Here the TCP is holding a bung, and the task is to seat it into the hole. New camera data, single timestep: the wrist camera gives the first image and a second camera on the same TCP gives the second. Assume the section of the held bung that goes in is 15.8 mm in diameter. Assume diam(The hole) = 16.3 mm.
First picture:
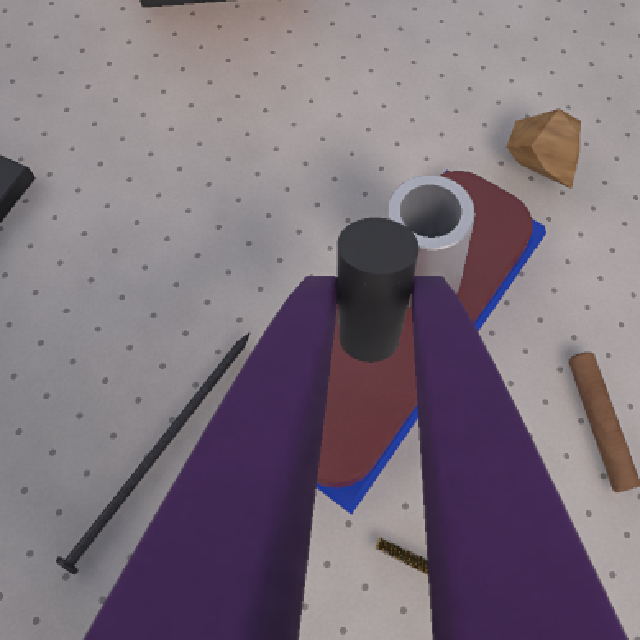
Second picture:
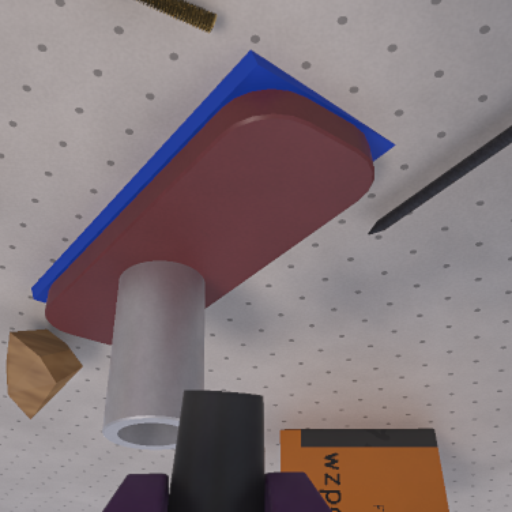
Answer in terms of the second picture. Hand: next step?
Tilt the bung's tail end 3° right and 18° towards the camera, pivoting on its tip. Move the bung 13.7 mm left and 38.2 mm away from the camera. Then push it straight in.
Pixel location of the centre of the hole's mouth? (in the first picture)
(430, 210)
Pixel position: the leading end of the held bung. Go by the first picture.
(369, 338)
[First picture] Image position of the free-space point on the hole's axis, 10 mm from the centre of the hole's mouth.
(433, 189)
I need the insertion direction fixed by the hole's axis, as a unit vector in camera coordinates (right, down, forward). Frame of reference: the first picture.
[0.00, 0.47, 0.88]
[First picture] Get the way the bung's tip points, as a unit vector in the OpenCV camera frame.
[-0.08, 0.72, 0.69]
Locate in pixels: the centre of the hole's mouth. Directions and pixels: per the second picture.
(153, 434)
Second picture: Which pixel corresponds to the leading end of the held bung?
(223, 393)
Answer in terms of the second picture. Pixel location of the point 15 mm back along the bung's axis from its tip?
(217, 488)
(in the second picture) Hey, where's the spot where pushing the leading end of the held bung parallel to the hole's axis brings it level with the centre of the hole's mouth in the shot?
(223, 367)
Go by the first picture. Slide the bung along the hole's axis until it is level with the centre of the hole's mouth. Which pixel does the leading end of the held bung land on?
(369, 345)
